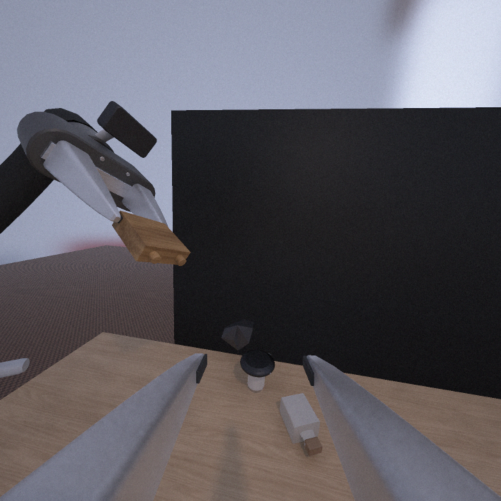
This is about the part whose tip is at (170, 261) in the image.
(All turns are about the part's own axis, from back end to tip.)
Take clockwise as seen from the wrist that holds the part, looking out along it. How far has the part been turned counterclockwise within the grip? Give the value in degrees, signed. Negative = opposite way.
-7
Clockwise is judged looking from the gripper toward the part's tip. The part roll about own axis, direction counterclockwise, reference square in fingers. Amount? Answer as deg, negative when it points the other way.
-7
